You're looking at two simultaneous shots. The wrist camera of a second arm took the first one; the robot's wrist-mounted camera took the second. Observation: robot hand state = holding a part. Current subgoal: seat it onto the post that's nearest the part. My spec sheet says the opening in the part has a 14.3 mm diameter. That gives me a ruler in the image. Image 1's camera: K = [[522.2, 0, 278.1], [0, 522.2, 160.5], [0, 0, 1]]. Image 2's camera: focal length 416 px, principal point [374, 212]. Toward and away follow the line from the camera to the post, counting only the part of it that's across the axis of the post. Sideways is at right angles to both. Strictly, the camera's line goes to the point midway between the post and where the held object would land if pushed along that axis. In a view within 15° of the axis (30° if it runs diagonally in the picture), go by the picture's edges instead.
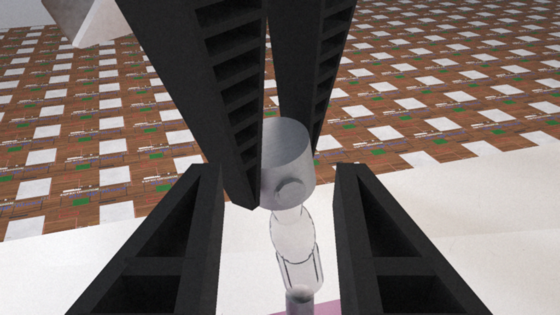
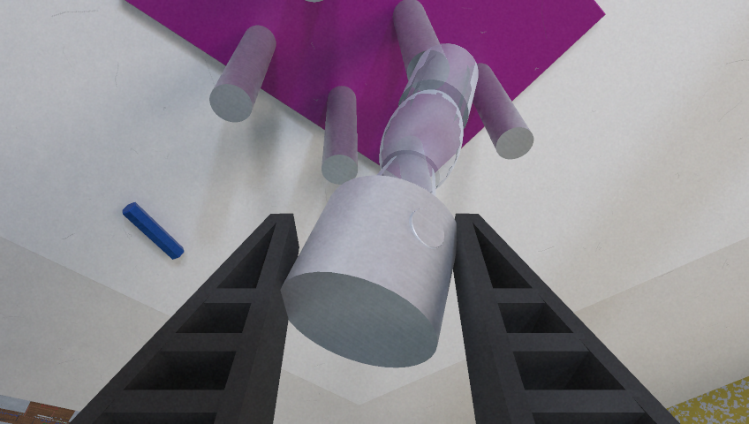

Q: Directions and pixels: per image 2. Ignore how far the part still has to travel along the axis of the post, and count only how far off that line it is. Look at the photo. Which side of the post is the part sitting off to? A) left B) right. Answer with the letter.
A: B

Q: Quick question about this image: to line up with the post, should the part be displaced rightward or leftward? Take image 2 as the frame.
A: It should be displaced leftward.

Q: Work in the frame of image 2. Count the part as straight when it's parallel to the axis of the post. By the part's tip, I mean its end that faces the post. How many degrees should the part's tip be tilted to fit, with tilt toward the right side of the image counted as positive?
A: -19°
